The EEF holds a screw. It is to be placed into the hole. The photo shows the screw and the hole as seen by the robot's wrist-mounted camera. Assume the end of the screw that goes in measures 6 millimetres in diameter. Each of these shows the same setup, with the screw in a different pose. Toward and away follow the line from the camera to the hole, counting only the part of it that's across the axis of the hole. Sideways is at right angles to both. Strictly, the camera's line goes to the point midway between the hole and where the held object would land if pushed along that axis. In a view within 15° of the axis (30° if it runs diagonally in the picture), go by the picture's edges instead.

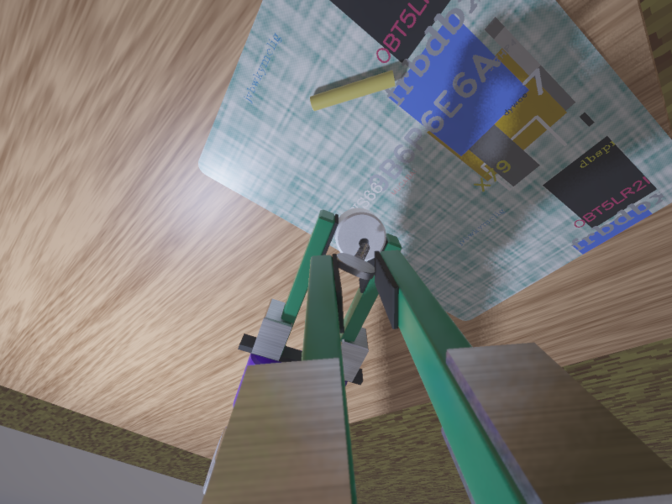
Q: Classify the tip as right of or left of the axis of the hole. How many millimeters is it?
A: 1 mm left
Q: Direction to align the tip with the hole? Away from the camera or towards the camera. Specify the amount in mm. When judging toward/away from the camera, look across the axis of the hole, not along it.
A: 1 mm towards
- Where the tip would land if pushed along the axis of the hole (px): [364, 245]

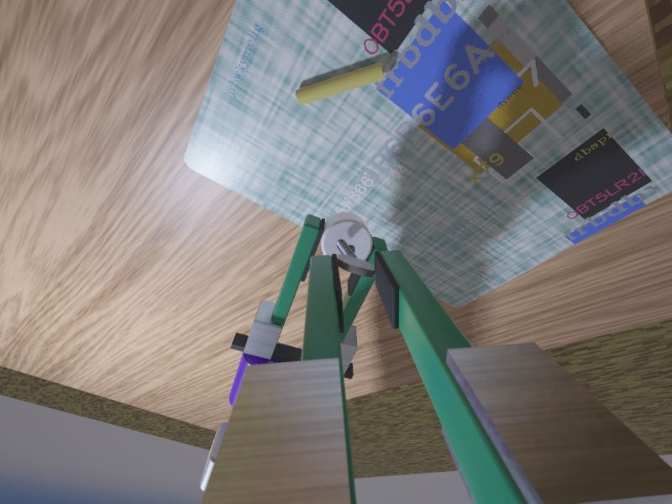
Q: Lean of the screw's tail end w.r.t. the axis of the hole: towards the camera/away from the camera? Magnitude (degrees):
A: 3° away
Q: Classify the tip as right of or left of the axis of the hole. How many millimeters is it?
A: 5 mm left
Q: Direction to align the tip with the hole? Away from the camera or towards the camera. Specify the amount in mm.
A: 6 mm away
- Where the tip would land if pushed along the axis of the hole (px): [340, 242]

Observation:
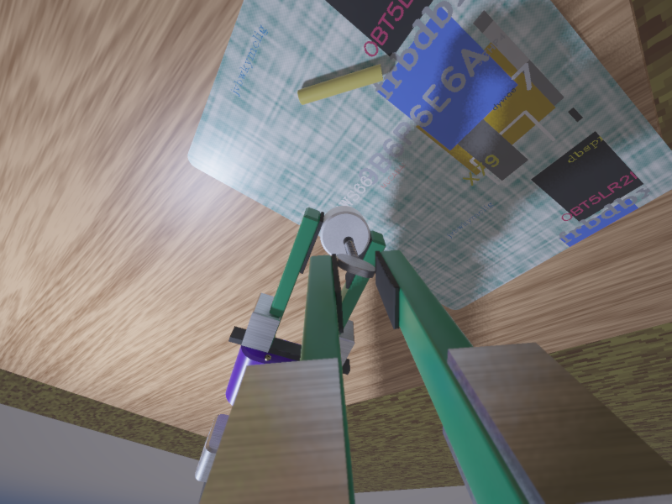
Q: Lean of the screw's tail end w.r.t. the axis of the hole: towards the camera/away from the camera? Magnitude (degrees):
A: 0°
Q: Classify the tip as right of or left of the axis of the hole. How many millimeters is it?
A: 0 mm
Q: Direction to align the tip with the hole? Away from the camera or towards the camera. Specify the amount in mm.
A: 0 mm
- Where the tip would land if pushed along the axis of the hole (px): [348, 241]

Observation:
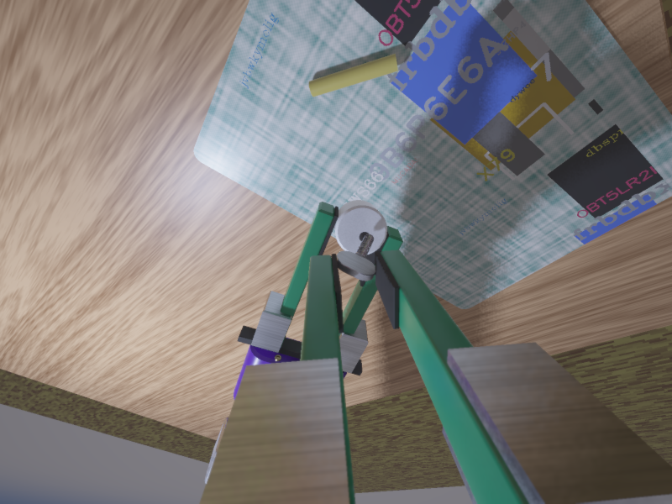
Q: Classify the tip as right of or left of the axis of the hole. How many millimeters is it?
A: 2 mm right
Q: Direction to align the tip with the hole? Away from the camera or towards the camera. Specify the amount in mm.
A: 1 mm towards
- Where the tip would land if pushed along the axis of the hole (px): [368, 237]

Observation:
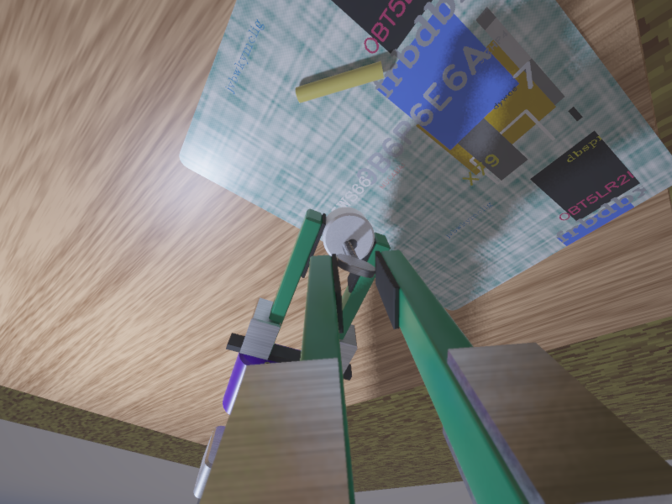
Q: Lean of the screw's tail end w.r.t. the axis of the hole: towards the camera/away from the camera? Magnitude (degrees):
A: 0°
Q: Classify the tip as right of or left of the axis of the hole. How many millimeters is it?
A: 3 mm left
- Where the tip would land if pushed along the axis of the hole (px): [346, 245]

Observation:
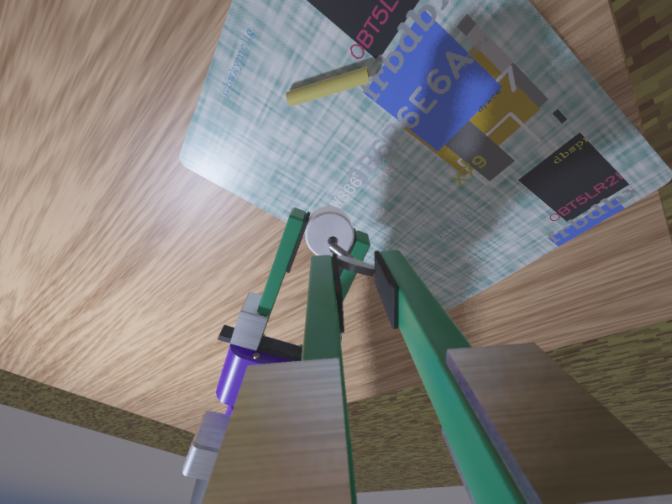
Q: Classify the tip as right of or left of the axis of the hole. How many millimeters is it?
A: 0 mm
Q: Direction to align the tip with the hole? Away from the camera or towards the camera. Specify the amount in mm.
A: 0 mm
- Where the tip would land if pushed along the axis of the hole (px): [332, 241]

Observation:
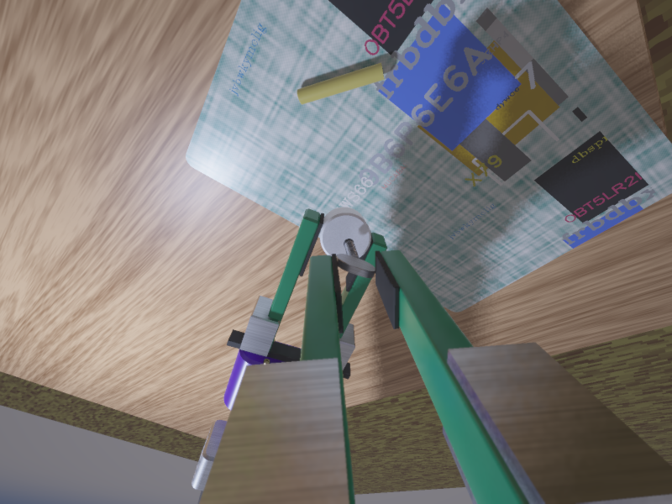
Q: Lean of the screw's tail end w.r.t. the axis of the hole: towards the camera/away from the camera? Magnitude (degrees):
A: 0°
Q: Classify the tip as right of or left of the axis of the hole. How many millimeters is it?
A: 0 mm
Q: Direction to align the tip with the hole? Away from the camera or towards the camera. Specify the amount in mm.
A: 0 mm
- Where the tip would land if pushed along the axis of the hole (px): [349, 243]

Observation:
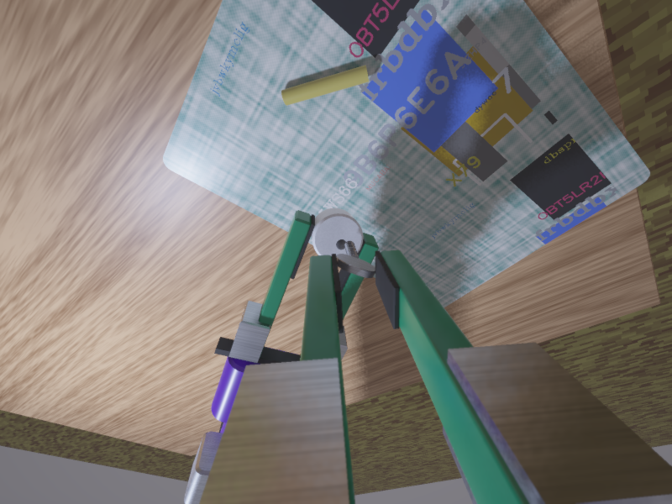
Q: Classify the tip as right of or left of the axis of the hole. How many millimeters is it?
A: 4 mm right
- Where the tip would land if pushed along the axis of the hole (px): [348, 243]
